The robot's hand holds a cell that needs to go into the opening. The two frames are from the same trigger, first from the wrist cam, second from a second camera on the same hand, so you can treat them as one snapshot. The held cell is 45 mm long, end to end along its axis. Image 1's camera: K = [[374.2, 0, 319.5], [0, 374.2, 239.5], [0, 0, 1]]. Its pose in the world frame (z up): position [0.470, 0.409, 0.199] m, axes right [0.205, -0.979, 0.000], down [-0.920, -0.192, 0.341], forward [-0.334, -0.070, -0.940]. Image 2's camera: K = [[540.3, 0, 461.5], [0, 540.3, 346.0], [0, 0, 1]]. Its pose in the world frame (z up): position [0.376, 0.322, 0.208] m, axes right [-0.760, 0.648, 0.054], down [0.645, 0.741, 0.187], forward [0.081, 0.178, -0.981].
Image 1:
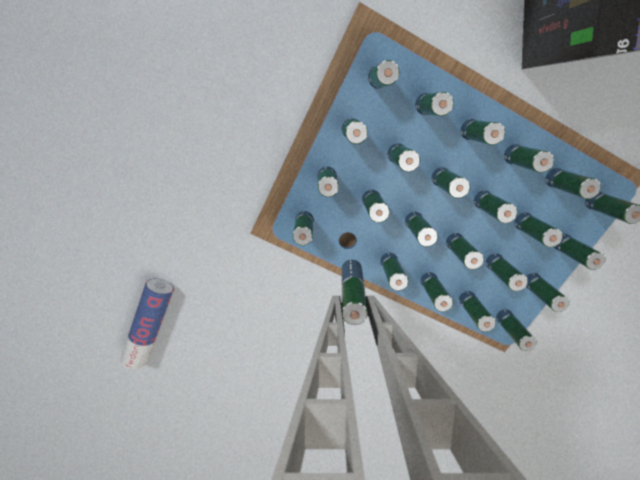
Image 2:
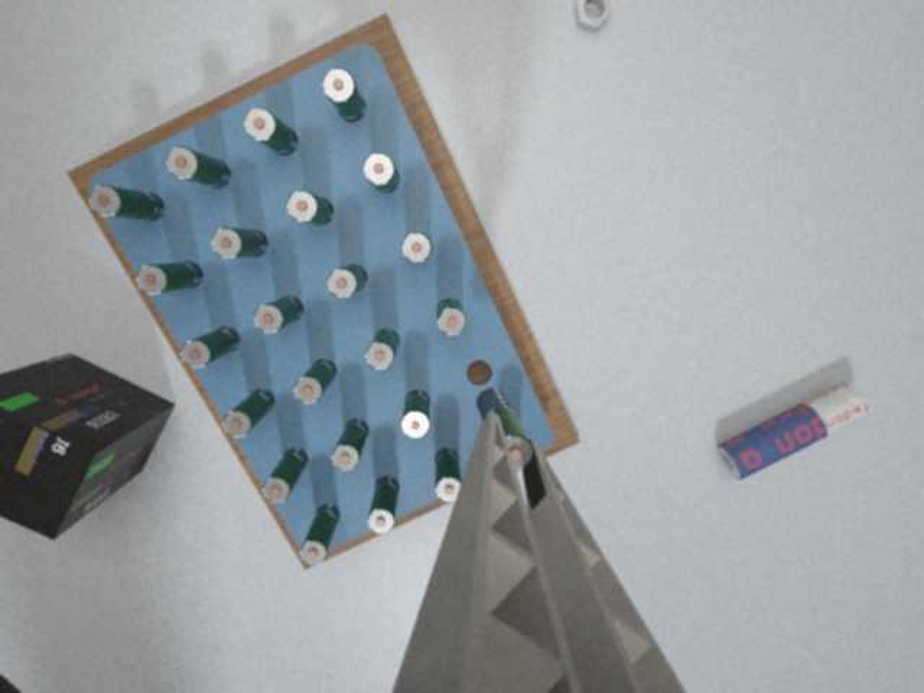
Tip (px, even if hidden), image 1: (351, 268)
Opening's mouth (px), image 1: (347, 240)
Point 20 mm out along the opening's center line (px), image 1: (350, 253)
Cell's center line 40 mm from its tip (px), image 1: (354, 309)
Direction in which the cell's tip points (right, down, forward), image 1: [0.05, -0.34, 0.94]
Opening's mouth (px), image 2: (479, 372)
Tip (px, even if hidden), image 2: (491, 401)
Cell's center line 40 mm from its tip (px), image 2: (512, 447)
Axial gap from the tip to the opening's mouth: 41.1 mm
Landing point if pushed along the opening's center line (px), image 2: (480, 374)
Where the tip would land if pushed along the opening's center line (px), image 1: (346, 240)

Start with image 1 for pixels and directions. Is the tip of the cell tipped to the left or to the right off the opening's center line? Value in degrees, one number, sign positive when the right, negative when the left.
3

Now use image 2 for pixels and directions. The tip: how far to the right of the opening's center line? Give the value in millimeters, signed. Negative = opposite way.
0.6
